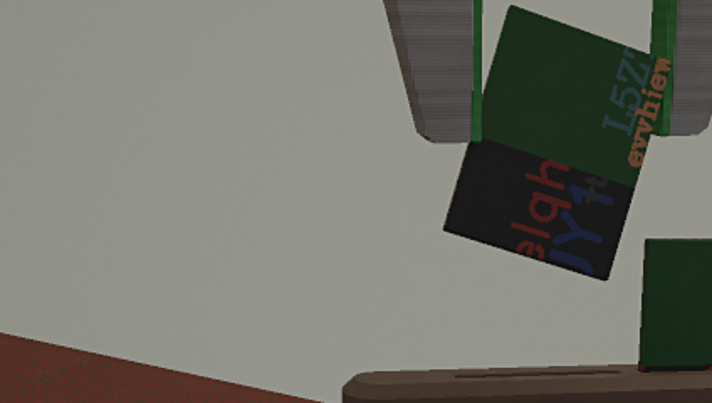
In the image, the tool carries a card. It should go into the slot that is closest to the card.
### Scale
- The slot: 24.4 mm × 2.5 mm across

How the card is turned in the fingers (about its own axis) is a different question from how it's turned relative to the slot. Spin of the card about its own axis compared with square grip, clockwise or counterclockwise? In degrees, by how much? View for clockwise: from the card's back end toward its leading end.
Clockwise, 11°

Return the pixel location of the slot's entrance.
(539, 373)

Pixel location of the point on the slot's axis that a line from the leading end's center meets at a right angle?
(542, 255)

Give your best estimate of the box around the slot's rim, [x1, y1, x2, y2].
[453, 369, 622, 377]

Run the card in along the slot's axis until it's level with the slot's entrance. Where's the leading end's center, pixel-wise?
(522, 375)

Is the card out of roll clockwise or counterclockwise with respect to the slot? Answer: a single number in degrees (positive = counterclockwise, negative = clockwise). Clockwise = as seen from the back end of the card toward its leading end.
-6

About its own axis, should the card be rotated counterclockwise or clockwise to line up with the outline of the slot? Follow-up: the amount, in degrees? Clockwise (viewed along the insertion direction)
Counterclockwise, 6°

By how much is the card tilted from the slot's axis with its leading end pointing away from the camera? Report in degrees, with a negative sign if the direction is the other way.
-11

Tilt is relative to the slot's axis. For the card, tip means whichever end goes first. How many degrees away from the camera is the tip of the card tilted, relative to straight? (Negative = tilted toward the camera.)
-11°

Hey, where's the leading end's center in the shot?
(525, 256)

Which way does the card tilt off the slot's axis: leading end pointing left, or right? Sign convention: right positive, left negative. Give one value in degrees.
-15

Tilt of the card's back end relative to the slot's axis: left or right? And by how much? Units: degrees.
Right, 15°

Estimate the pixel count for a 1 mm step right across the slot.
7.0

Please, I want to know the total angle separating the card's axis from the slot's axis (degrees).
18°
